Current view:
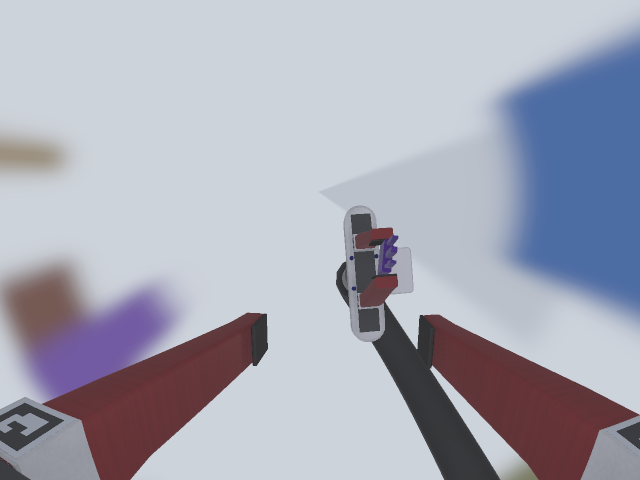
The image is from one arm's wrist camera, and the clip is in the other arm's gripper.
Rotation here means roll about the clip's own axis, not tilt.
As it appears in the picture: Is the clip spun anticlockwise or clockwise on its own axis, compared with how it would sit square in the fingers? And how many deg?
clockwise, 11°
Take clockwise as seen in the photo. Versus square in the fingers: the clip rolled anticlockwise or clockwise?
clockwise
